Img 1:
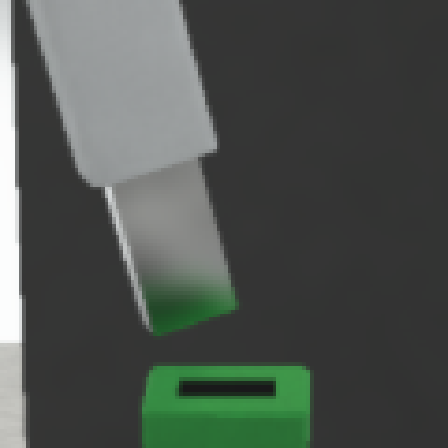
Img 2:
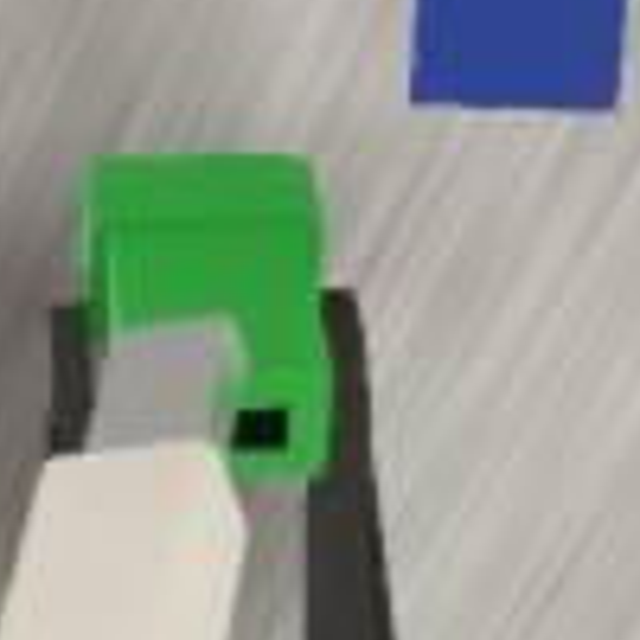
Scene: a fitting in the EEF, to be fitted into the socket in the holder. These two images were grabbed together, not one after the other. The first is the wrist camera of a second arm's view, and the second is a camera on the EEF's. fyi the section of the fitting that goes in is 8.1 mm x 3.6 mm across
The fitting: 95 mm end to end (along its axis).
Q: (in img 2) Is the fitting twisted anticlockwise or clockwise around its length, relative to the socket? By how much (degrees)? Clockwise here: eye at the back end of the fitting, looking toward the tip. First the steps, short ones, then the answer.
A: Across its tip, its midline runs from (125, 350) to (237, 334)
Matched to the socket, that would run from (122, 335) to (239, 350)
So it's rolled about 20° anticlockwise
=> anticlockwise, 20°
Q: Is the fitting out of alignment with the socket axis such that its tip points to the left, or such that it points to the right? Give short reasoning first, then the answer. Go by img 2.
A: Tip at (181, 342)
20 mm back along its center line: (133, 549)
If it were straight, that would be at (206, 552)
The difference has a component of 72.1 px to the left
At about 16.54 px/mm, that's 72.1 / 16.54 = 4.4 mm
Its back end leans asin(4.4 / 20) = 13° that way, so its tip points to the right
=> right
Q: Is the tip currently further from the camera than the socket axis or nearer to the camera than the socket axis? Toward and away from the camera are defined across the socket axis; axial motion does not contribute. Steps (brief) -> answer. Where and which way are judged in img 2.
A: Img 2: tip at (181, 342), socket at (226, 430)
Img 1: tip at (191, 317), socket at (226, 387)
Let g be the gap along the axis, d the offset away from img 2's camera, and s the offset to the right in img 2
s ≈ -2.2 mm
In img 2 it looks -6.1 mm out along the axis: 0.66 g + 0.75 d + 0.01 s = -6.1
In img 1 it looks 6.6 mm out along the axis: 0.9 g - 0.43 d + 0.04 s = 6.6
Solving: g = 2.5 mm, d = -10.3 mm
=> nearer
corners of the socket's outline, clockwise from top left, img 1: (179, 378), (276, 378), (275, 398), (176, 397)
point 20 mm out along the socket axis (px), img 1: (222, 167)
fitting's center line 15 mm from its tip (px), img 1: (148, 165)
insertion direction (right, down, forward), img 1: [0.03, 0.85, 0.52]
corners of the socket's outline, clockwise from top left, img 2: (165, 409), (289, 407), (286, 451), (163, 452)
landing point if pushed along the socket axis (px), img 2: (178, 319)
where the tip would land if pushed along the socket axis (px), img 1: (191, 341)
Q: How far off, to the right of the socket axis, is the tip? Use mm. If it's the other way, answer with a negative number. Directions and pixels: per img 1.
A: -3.0
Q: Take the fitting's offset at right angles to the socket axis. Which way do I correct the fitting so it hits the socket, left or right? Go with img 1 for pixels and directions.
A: right
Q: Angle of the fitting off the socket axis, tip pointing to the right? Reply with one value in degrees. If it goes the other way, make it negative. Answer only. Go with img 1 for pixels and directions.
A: 13
